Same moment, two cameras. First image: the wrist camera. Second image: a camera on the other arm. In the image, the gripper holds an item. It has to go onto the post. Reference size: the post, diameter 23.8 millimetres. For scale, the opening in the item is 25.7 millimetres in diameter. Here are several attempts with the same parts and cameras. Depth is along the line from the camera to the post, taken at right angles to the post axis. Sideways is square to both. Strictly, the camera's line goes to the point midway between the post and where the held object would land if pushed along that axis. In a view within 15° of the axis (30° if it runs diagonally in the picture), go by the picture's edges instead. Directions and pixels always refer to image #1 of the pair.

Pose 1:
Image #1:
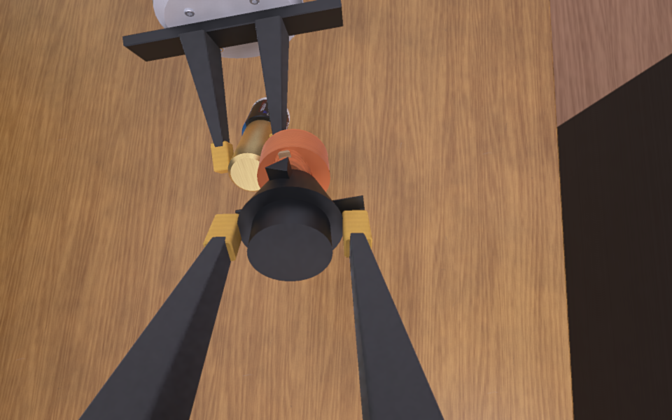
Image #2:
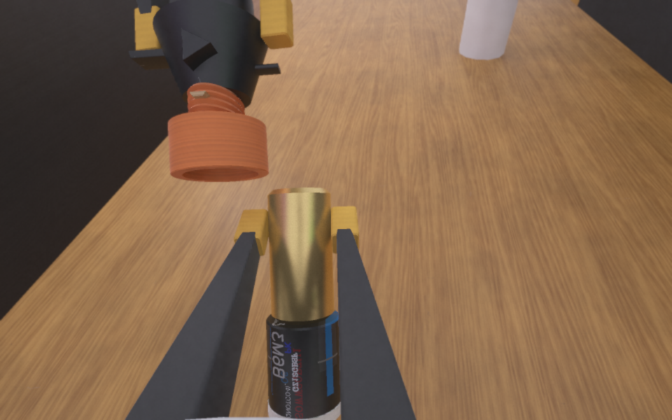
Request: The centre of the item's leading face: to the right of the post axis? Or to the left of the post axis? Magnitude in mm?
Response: 19.8 mm right
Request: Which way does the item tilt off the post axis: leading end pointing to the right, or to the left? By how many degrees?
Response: 3.0° left
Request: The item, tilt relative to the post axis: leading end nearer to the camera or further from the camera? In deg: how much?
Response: 1.2° nearer
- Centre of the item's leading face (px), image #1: (295, 159)
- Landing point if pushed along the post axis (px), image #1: (295, 154)
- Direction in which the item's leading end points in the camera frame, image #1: [-0.07, -0.64, 0.77]
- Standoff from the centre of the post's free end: 5.5 mm

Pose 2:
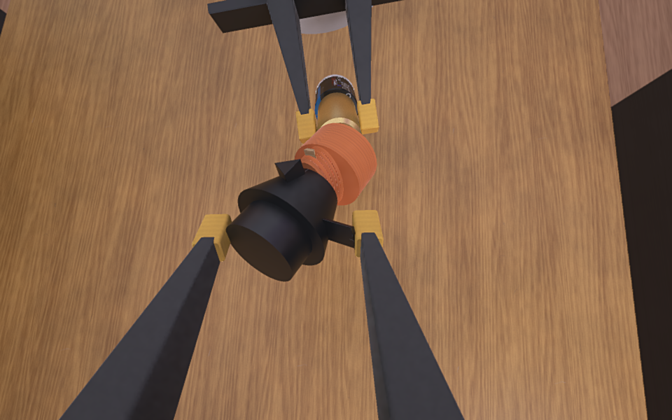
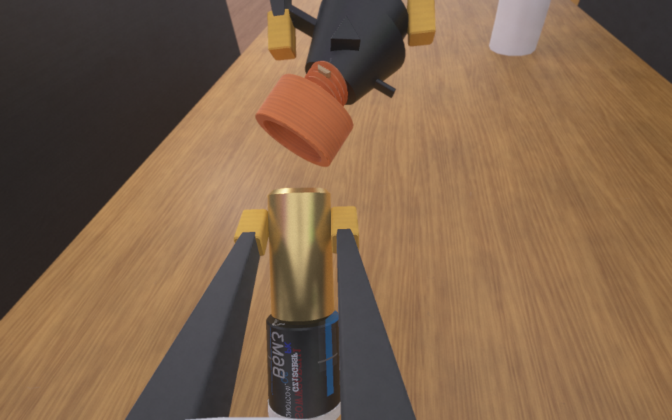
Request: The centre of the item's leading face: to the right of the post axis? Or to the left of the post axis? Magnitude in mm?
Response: 1.8 mm right
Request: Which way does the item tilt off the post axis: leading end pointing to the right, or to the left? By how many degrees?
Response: 32.9° right
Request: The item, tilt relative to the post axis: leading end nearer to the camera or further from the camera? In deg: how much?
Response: 9.7° nearer
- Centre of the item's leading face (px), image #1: (344, 154)
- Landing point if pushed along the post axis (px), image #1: (342, 139)
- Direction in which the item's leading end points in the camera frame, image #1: [0.50, -0.65, 0.57]
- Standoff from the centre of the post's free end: 17.9 mm

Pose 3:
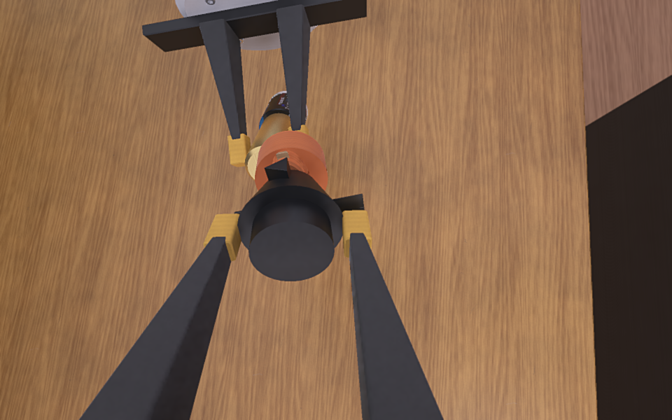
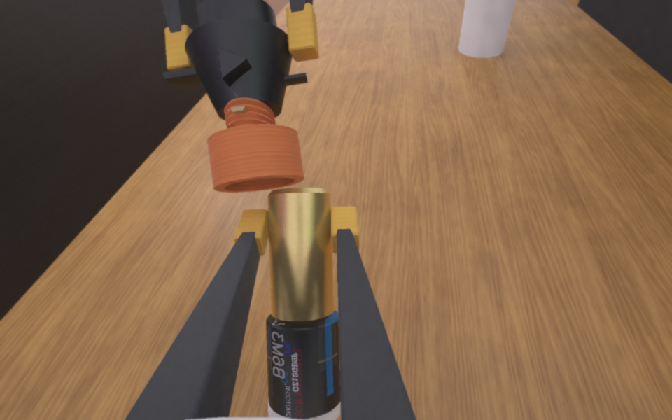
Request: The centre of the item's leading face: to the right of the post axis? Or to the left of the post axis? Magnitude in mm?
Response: 10.4 mm right
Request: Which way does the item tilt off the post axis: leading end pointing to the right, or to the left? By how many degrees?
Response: 6.9° left
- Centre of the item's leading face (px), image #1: (291, 161)
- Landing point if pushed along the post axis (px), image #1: (292, 159)
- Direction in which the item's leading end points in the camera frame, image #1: [-0.11, -0.62, 0.78]
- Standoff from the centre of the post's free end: 2.1 mm
